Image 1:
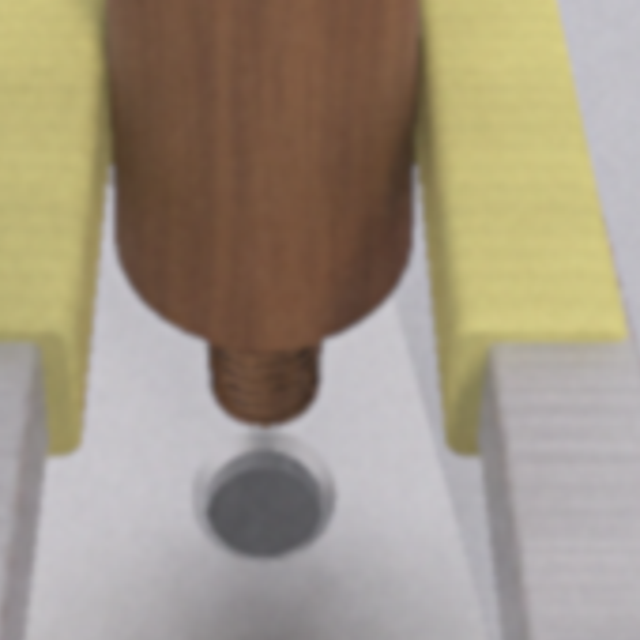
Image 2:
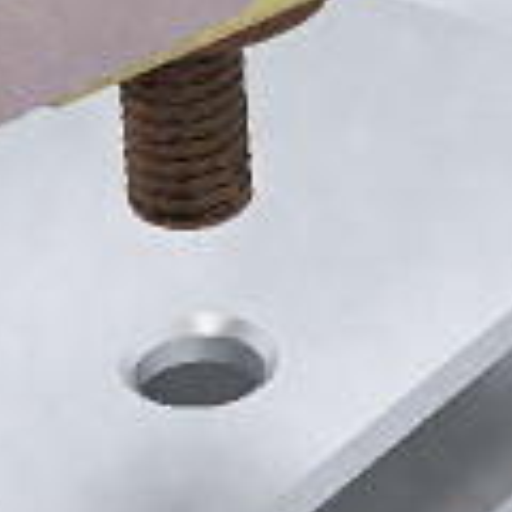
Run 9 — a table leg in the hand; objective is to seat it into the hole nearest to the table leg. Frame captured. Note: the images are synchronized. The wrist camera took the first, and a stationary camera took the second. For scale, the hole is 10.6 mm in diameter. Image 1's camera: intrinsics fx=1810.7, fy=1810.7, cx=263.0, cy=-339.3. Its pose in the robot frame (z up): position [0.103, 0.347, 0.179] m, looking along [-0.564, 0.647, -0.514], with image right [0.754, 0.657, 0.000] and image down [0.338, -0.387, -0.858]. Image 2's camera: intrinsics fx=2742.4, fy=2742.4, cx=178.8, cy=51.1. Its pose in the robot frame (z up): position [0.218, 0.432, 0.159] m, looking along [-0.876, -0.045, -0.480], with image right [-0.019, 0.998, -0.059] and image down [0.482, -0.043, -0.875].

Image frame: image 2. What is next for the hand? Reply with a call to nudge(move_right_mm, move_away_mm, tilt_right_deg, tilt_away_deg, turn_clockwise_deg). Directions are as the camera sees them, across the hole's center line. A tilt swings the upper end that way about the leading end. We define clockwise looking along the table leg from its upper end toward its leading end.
nudge(-0.2, 0.0, 0, 0, 0)
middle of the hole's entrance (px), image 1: (263, 493)
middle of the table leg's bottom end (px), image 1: (265, 381)
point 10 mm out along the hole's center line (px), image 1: (263, 422)
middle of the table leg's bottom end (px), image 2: (190, 199)
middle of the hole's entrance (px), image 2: (198, 360)
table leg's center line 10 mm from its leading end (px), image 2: (182, 87)
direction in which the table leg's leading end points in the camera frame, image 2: [0.06, 0.88, 0.48]
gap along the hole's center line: 15.2 mm
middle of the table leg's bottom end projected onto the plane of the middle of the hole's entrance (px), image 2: (201, 359)
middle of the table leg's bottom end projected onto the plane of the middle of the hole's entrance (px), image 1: (265, 492)
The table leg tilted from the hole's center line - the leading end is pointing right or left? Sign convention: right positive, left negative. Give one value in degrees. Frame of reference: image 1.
0
